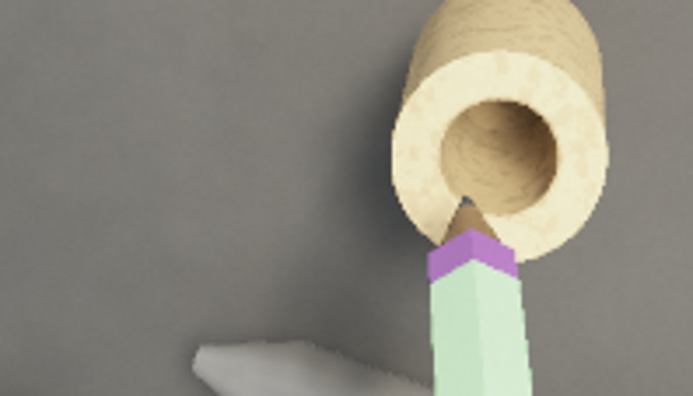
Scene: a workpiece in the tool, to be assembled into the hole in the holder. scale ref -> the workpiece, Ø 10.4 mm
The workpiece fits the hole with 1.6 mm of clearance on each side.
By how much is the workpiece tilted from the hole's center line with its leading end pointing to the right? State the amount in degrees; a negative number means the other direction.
-5.2

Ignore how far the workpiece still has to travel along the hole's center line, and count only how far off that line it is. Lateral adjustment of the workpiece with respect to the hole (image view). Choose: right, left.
Right

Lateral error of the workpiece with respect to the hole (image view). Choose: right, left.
Left

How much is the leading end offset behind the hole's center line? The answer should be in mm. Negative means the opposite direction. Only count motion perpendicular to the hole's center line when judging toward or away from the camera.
1.7

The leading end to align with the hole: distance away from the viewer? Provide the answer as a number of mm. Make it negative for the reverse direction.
-1.7

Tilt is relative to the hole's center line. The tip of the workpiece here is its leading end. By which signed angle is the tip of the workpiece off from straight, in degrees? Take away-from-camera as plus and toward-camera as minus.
-9.3°

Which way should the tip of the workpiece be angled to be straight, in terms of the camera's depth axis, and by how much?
Away from the camera, 9.3°
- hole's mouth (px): (498,159)
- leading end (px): (466,199)
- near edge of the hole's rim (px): (505,100)
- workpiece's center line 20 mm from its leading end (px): (473,286)
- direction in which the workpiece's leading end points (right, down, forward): [-0.01, -0.60, 0.80]
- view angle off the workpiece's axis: 26.2°
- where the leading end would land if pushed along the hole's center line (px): (469,171)
